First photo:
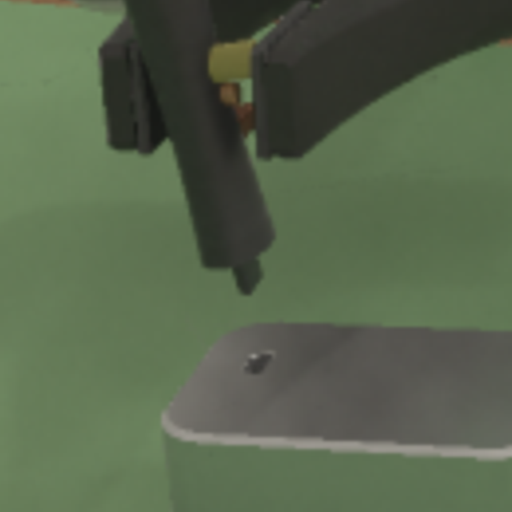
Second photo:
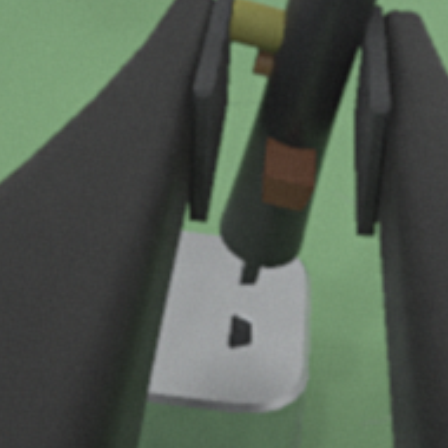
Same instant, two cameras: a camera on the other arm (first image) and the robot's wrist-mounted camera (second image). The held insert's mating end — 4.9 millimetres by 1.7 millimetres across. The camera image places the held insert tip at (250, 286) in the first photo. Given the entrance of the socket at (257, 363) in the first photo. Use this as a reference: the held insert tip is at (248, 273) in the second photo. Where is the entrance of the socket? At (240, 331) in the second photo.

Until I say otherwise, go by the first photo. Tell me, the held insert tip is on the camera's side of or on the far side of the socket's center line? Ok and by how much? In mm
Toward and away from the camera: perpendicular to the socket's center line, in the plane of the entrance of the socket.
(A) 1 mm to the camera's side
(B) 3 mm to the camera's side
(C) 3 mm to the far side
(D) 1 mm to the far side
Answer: D

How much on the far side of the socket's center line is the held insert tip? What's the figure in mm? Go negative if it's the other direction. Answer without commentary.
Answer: 1

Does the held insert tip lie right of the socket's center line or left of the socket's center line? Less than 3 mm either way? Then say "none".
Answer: none

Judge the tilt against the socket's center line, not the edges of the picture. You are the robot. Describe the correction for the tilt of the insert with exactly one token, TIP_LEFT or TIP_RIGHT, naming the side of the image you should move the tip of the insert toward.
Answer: TIP_LEFT

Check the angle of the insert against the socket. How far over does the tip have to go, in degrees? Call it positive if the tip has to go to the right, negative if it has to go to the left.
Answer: -10°

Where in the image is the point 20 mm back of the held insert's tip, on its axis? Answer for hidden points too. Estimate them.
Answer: (202, 121)

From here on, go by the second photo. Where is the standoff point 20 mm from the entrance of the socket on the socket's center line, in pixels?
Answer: (254, 174)

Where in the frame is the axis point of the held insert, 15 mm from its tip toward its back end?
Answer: (286, 147)

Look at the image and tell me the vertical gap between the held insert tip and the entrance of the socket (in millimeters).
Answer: 9

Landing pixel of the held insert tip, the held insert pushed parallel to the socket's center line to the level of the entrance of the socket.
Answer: (243, 339)

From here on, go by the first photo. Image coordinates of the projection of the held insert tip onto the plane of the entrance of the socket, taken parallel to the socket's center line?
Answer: (257, 358)

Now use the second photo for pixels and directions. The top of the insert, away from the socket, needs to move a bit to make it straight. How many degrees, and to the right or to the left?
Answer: 9° to the left
